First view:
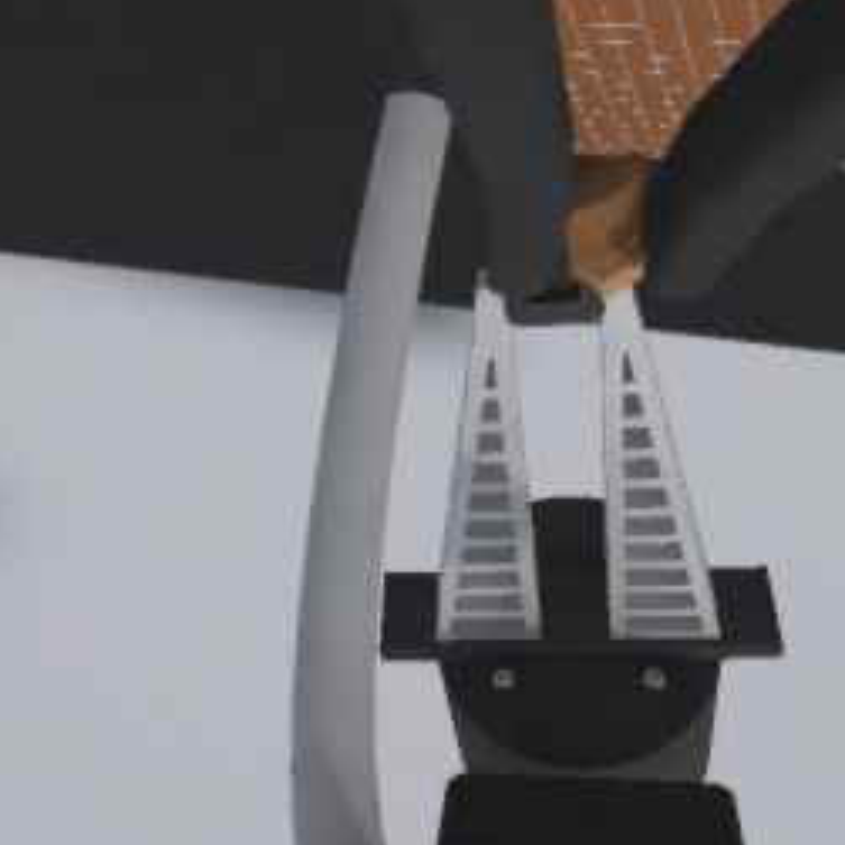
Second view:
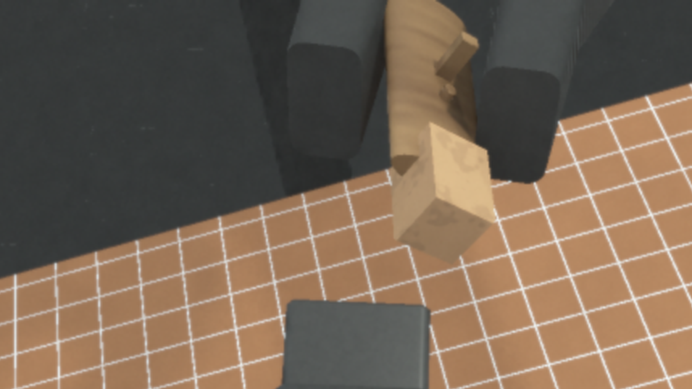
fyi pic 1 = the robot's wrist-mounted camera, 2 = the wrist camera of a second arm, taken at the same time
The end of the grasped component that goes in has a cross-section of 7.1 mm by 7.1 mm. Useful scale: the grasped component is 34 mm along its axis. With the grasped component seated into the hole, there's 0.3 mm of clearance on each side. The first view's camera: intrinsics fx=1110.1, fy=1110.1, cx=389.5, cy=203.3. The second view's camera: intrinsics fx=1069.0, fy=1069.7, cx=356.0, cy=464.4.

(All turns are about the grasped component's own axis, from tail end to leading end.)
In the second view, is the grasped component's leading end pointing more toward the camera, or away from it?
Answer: Toward
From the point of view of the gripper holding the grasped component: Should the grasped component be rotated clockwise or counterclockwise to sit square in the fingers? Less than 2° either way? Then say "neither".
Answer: Clockwise
